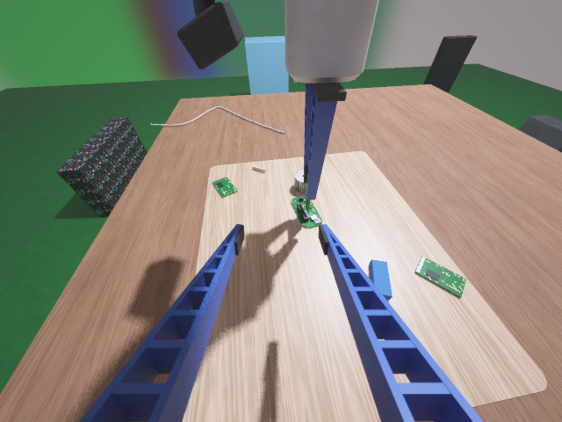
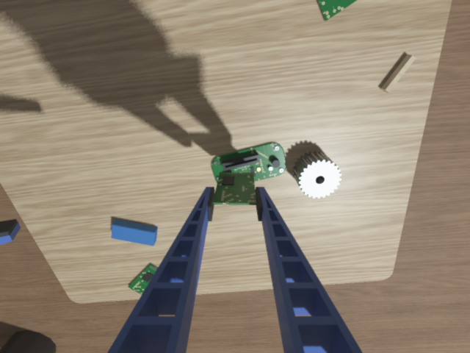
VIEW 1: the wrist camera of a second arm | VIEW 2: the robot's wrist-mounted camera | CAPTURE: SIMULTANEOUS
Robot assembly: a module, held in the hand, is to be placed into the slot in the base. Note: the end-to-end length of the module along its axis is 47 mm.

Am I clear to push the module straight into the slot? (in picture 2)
Not yet. Roll the module 15° counterclockwise, as seen from its back end. Shift the module 3.8 mm right and 4.1 mm to the near side. Then guide it straight in.
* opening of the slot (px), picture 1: (302, 210)
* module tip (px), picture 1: (306, 206)
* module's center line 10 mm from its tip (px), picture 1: (307, 201)
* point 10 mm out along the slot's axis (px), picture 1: (303, 205)
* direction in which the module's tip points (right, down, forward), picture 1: [0.01, 0.66, 0.75]
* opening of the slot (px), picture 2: (240, 163)
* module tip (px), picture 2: (236, 173)
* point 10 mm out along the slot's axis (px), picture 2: (241, 167)
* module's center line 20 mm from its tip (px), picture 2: (235, 184)
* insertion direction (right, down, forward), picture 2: [0.01, -0.41, 0.91]
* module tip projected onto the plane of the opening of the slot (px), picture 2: (236, 167)
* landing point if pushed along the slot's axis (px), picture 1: (306, 212)
